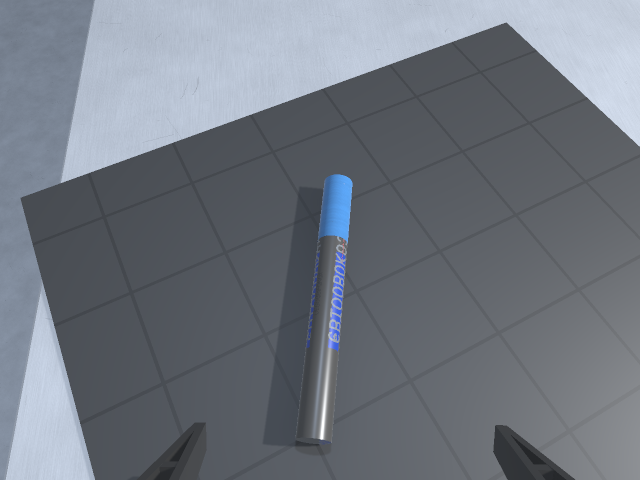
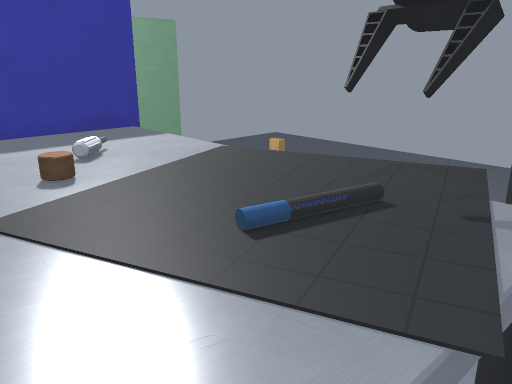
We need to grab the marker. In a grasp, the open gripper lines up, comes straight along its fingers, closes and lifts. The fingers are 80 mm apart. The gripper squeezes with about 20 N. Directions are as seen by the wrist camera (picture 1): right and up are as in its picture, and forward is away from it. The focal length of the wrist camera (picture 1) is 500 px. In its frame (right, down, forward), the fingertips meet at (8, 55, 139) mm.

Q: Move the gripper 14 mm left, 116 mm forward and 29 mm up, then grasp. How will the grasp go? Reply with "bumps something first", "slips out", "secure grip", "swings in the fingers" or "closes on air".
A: secure grip

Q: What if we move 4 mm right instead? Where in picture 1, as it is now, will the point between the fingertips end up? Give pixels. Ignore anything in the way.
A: (365, 437)

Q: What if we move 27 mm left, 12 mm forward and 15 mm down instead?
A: (259, 472)

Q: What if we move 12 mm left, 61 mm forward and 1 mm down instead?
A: (311, 379)

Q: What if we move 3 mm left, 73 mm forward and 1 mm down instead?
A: (332, 372)

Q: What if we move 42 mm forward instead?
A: (343, 391)

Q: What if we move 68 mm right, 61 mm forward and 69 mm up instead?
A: (512, 204)
